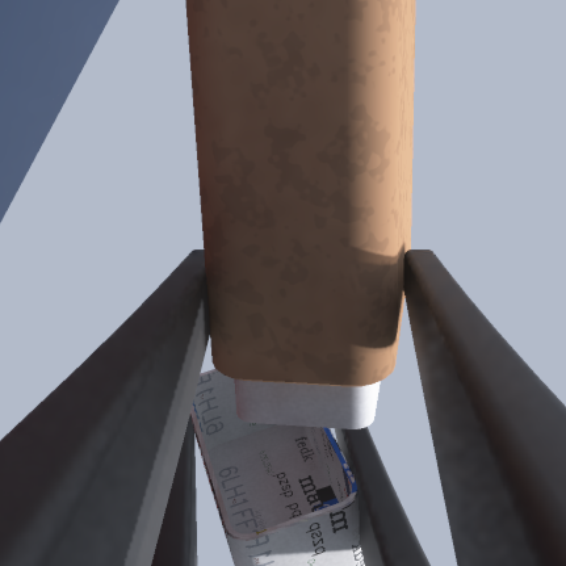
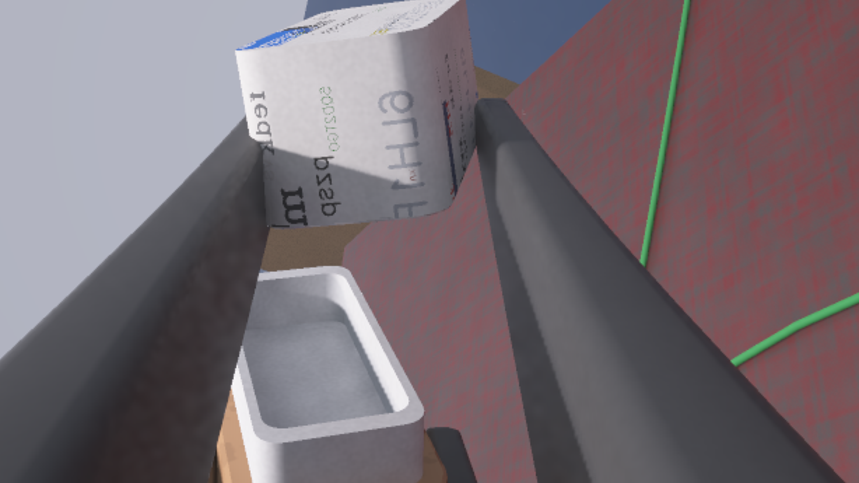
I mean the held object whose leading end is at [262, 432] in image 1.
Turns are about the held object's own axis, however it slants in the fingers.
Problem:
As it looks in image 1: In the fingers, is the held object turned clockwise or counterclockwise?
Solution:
Counterclockwise
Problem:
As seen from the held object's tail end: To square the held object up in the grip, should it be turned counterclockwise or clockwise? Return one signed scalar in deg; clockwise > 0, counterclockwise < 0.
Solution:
-10
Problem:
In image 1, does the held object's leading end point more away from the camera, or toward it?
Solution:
Toward
